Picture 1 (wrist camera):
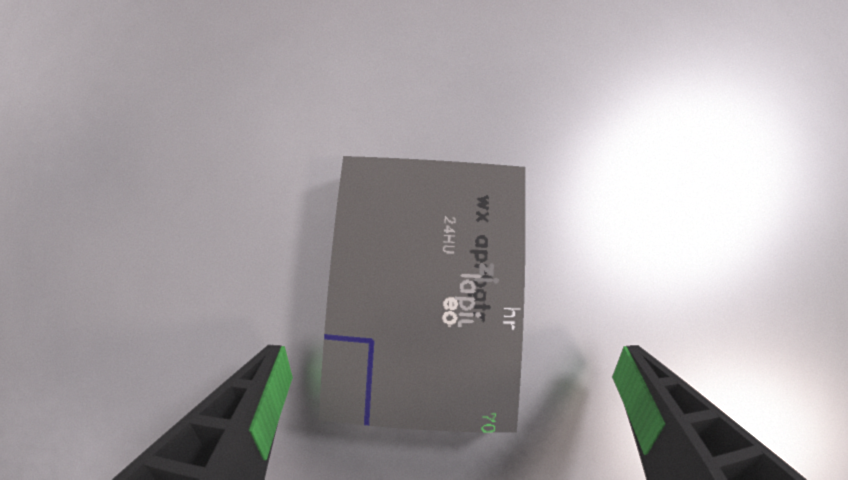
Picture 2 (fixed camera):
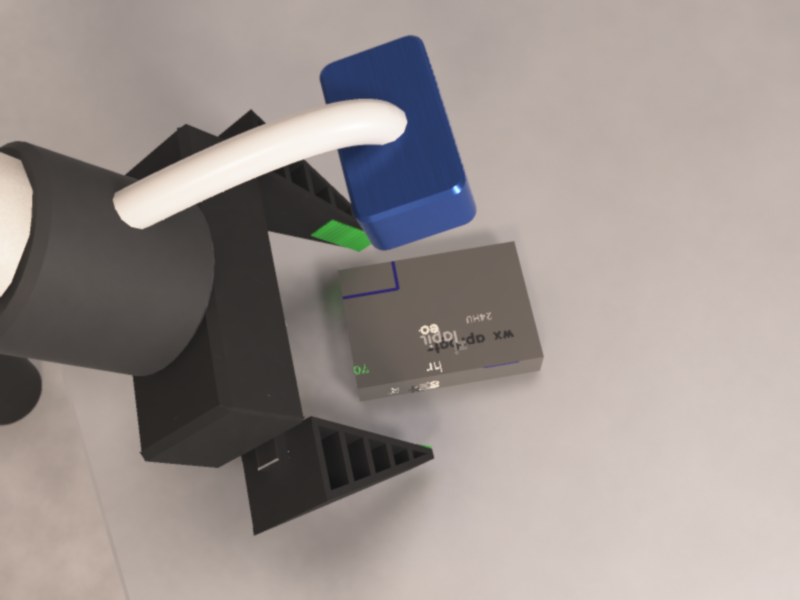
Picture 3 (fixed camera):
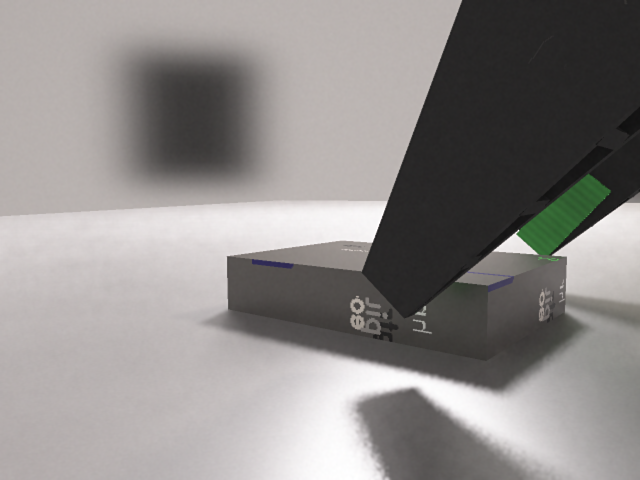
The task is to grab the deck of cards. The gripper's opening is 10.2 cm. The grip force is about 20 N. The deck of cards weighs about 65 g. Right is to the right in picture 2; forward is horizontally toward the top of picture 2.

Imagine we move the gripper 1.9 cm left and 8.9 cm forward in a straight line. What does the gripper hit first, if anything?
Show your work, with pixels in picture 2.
Path of the gripper's tip: (393, 343) to (355, 175)
Height above the table: 1.5 cm to 1.5 cm
After 3.3 cm, a finger hits the deck of cards at (406, 379).
Answer: The deck of cards
